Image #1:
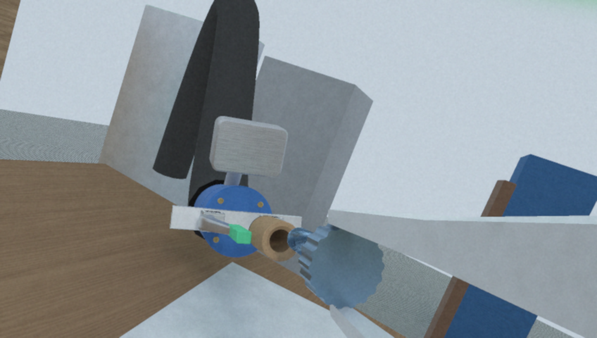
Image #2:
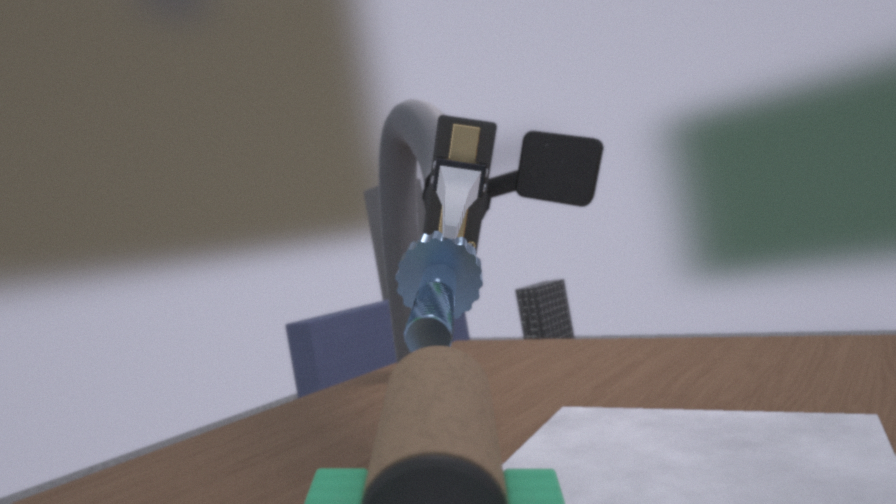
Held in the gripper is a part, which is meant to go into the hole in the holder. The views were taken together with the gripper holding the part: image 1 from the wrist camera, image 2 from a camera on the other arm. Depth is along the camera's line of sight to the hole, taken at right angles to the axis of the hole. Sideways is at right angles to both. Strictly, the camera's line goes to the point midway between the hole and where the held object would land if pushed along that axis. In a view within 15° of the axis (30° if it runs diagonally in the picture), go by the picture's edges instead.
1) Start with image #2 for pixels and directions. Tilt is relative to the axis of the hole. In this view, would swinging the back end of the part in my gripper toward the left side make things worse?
No
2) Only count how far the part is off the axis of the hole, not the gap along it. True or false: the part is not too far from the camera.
True
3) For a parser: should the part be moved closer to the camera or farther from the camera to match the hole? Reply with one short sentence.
It should be moved farther from the camera.
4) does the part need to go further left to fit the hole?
no
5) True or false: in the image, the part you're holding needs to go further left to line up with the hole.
False
